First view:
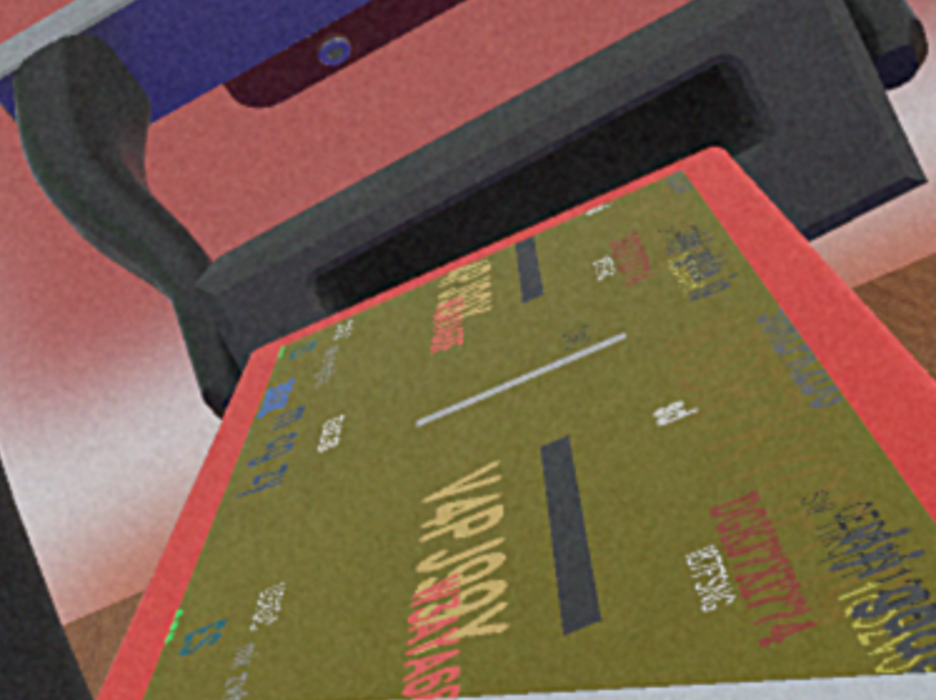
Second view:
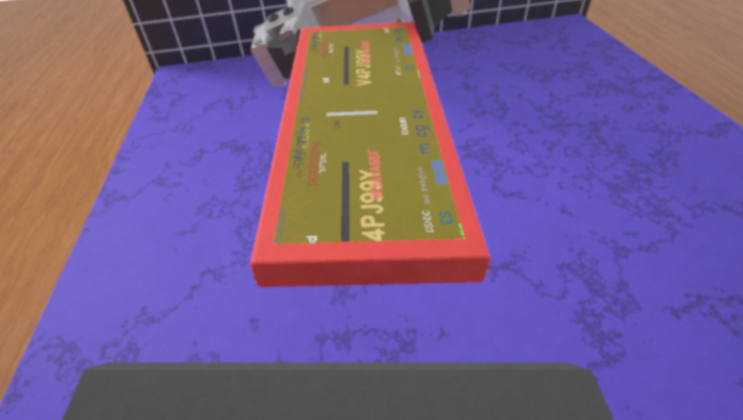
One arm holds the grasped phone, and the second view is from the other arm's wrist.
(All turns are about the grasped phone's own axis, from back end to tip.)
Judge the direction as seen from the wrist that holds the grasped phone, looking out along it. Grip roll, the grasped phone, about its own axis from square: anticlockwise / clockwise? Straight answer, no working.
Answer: Anticlockwise

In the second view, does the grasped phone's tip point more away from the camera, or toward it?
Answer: Toward
